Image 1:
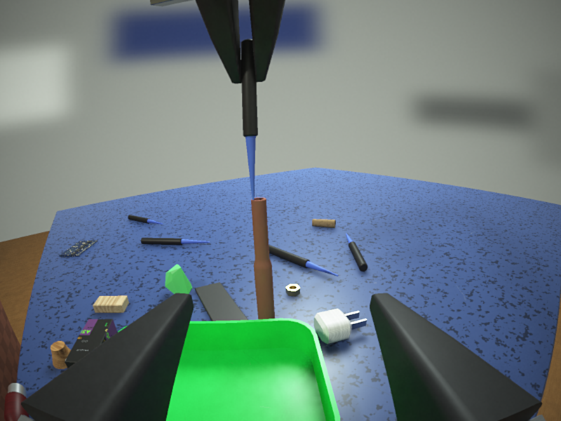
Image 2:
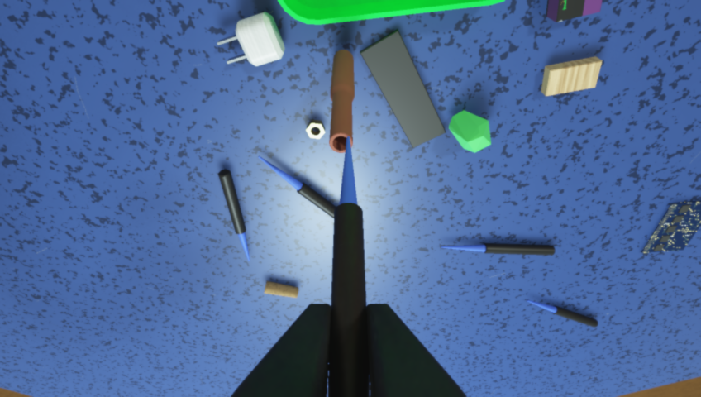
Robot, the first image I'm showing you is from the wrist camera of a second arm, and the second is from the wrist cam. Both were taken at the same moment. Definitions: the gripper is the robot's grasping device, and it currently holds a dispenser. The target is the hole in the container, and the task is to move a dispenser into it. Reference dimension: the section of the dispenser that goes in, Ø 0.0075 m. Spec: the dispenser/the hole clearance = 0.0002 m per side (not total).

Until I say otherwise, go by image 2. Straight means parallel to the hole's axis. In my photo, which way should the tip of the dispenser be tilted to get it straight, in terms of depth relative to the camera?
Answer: Away from the camera
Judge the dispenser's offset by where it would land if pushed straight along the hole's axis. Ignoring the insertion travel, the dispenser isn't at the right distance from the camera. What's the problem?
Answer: It's too close to the camera.
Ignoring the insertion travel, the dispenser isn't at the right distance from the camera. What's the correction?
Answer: Move it farther from the camera.
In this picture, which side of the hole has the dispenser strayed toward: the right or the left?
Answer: It has strayed toward the right.
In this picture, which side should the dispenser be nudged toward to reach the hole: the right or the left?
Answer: It should be nudged toward the left.
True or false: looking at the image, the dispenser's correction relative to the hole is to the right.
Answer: False
